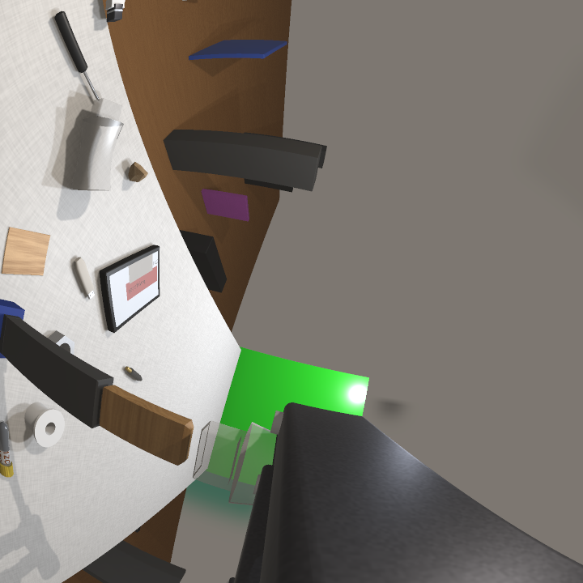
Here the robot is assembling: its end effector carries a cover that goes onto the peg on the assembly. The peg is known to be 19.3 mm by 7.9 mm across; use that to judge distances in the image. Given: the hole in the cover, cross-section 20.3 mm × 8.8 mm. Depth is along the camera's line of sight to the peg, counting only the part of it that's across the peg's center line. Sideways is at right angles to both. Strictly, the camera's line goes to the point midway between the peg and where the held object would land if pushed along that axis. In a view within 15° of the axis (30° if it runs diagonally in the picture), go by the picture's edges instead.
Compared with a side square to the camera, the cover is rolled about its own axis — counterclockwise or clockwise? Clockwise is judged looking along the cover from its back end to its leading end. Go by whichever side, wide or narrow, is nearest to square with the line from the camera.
Counterclockwise
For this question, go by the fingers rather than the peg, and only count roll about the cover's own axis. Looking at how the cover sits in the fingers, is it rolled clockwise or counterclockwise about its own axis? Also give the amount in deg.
0°
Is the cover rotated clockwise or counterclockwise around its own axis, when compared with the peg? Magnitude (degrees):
0°
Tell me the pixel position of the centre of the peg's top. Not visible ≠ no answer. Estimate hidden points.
[189, 444]
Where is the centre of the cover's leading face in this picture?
[201, 449]
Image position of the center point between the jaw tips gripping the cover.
[284, 466]
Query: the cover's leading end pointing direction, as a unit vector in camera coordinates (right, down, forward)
[-0.97, -0.24, 0.04]
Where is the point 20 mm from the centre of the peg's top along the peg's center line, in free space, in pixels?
[236, 460]
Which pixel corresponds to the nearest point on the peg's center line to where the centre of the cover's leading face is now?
[201, 449]
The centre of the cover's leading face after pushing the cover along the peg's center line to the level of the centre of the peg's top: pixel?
[189, 444]
